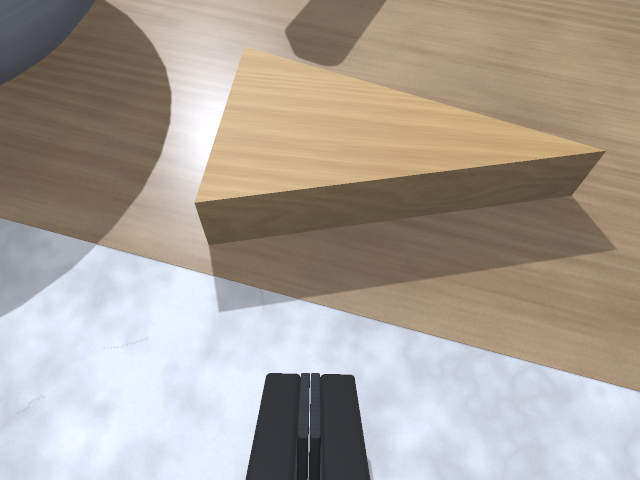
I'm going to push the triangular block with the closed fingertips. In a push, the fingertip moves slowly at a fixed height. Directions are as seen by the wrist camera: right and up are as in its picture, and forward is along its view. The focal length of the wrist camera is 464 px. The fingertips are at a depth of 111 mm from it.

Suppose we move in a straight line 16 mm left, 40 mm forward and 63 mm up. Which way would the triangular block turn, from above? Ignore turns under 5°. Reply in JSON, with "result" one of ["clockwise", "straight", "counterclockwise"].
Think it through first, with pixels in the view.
The push goes from (309, 399) to (262, 162).
In the view, it goes mostly up.
The center of mass is at (345, 151).
The push's line passes left of the center of mass.
Pushing up, left of the center of mass, turns it clockwise.
Answer: {"result": "clockwise"}
